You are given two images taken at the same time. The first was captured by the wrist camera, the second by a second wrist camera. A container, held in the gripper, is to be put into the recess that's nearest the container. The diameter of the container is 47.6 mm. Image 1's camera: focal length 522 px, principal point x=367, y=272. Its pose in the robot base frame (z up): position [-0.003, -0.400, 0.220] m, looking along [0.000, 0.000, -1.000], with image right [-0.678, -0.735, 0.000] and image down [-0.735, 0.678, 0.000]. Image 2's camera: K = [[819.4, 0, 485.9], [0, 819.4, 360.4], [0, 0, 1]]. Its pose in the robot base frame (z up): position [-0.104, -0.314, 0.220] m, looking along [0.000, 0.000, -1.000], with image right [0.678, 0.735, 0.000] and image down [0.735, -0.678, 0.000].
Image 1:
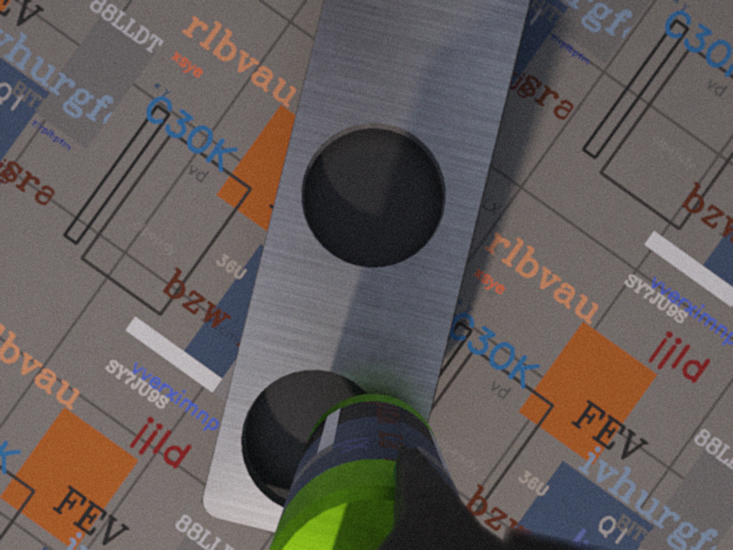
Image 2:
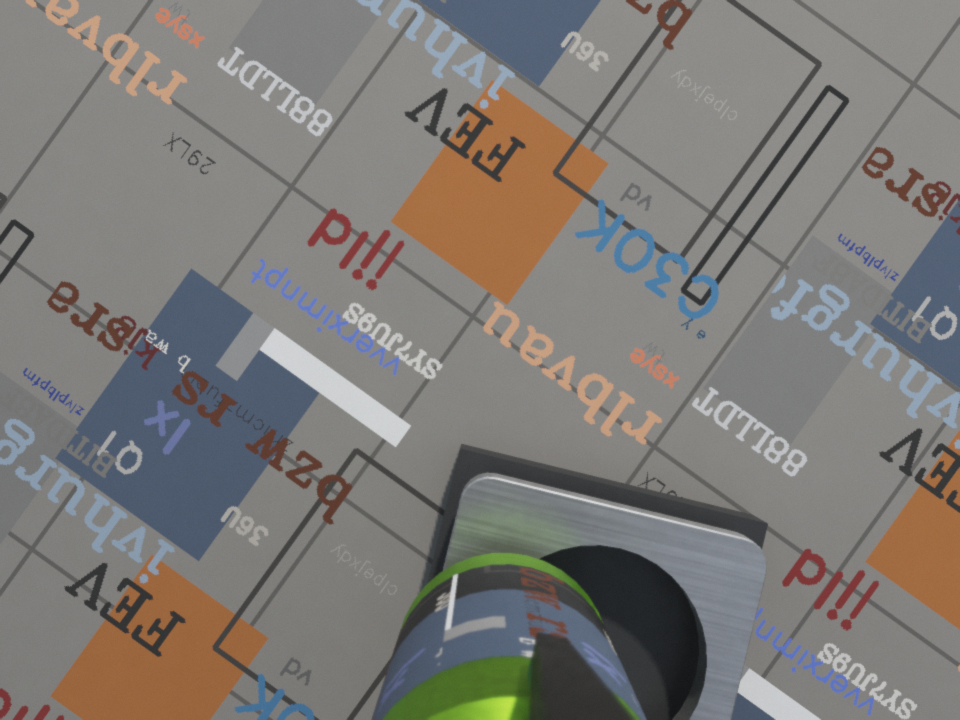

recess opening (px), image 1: x=313, y=442
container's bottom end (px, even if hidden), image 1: x=371, y=459
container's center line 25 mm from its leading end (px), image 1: x=372, y=488
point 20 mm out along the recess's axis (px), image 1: x=307, y=461
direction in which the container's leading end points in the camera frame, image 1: [0.00, 0.00, 1.00]
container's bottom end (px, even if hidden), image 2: x=502, y=656
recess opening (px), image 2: x=593, y=658
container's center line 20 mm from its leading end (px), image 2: x=504, y=691
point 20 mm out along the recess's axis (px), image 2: x=605, y=693
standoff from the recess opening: 8.2 mm
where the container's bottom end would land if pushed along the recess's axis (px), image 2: x=501, y=643
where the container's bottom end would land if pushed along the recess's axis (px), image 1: x=371, y=451
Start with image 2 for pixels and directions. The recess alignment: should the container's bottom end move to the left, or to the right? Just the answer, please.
right
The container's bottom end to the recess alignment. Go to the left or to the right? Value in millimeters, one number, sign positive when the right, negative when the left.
20.4
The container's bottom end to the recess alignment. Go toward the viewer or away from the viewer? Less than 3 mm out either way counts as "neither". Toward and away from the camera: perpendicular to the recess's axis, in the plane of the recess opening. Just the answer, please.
away
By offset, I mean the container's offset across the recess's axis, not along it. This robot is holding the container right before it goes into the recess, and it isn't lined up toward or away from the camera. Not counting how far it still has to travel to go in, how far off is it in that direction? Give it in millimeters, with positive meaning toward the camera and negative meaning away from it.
+8.0 mm
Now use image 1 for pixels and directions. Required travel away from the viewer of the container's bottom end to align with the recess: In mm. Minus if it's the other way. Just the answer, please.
-0.5
